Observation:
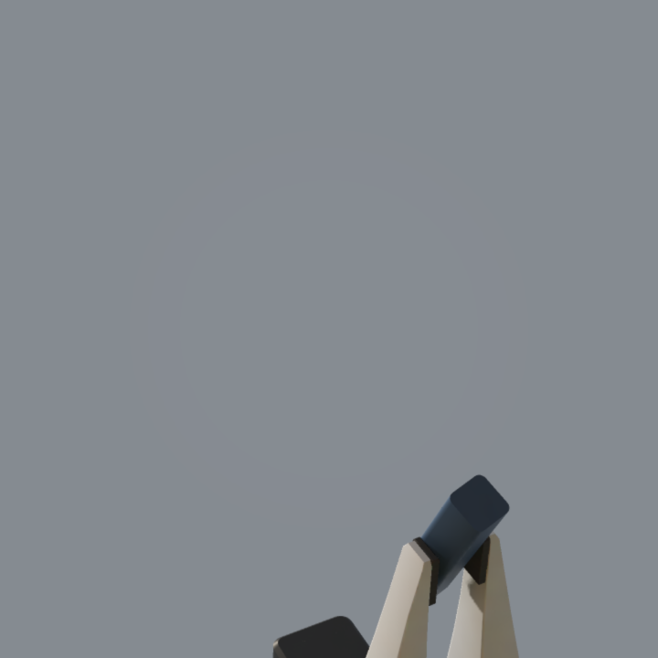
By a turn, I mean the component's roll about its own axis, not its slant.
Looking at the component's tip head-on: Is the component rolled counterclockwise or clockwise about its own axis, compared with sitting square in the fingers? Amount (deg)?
13.5° counterclockwise
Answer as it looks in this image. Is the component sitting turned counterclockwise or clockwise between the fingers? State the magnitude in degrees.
13.5° counterclockwise
